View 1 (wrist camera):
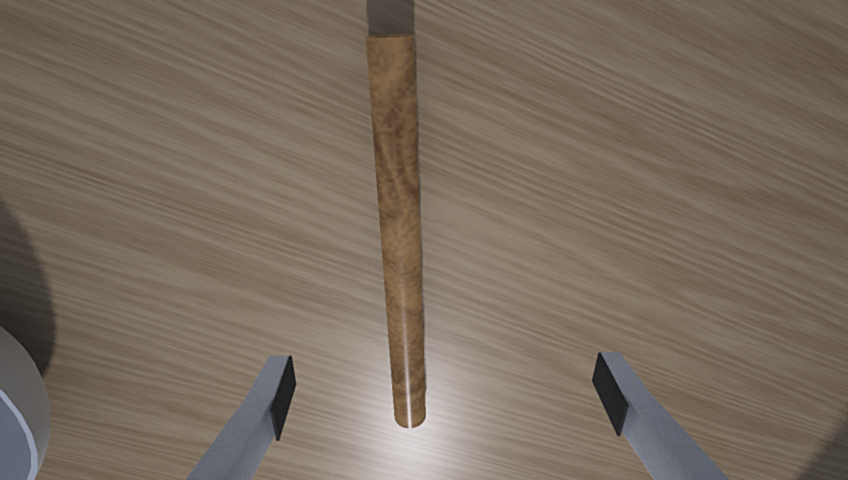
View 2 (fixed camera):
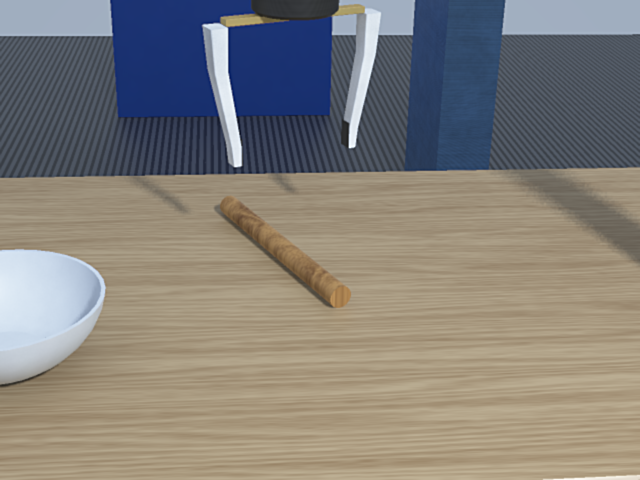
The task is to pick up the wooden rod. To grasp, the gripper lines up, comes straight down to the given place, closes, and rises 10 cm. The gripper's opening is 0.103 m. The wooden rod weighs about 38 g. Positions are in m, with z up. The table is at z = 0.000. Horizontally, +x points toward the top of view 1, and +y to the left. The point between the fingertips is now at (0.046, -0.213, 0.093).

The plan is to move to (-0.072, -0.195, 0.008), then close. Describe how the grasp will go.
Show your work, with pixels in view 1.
Open fingertips: (321, 417) and (487, 415)
Their height above the table: 0.008 m
Way in: clear.
The fingers overlap it by 0.011 m from their tips.
Width at the pads: 0.018 m
Once gripped, the pads press on it head-on.
Weight: about 38 g
Center of mass: (402, 265), 0.106 m horizontally from the middle of where it's gripped
The pads can hold that.
Answer: It's held firmly, and lifts cleanly.

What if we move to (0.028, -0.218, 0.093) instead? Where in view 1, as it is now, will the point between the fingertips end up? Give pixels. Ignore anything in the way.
(456, 405)

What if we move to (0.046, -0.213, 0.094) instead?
(445, 371)
